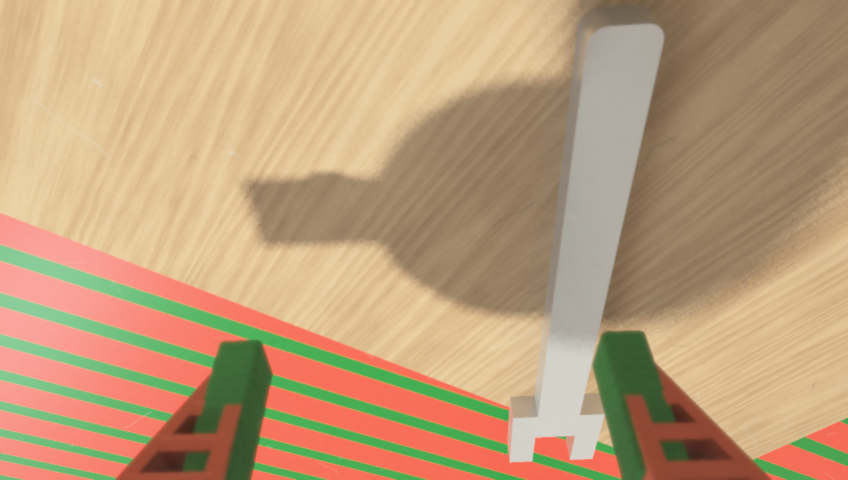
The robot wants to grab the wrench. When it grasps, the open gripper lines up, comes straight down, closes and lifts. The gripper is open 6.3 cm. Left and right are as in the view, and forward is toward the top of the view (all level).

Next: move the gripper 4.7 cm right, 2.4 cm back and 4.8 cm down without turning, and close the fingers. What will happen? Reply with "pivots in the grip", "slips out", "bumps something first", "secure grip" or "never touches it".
never touches it
